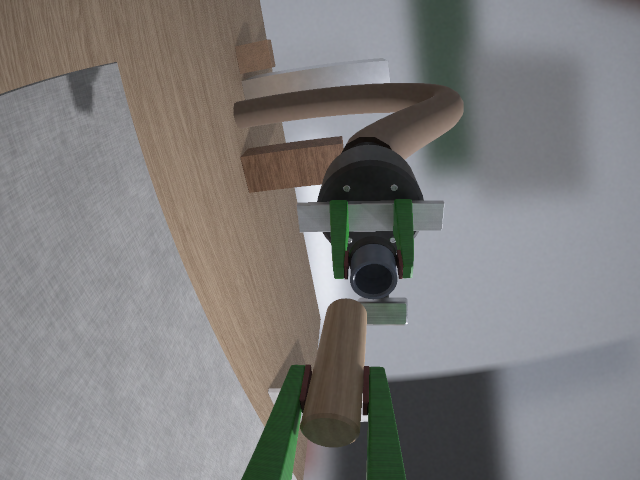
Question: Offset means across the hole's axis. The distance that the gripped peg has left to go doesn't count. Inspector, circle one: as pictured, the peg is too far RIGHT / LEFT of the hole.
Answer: Left
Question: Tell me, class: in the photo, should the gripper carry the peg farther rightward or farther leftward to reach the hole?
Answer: It should carry it farther rightward.
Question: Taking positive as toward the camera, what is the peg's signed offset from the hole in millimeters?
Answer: -2.3 mm
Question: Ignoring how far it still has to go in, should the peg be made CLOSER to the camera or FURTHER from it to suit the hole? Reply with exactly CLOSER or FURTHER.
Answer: CLOSER
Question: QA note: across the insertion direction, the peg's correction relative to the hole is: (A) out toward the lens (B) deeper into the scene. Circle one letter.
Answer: A
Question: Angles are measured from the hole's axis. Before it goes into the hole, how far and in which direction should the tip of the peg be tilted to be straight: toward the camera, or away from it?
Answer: 6° toward the camera
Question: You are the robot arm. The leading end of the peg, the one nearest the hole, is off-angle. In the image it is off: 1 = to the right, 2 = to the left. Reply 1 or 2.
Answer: 1
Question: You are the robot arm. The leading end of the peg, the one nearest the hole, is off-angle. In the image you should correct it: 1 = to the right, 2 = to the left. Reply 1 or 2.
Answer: 2
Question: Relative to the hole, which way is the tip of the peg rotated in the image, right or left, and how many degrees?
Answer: Right, 2 degrees
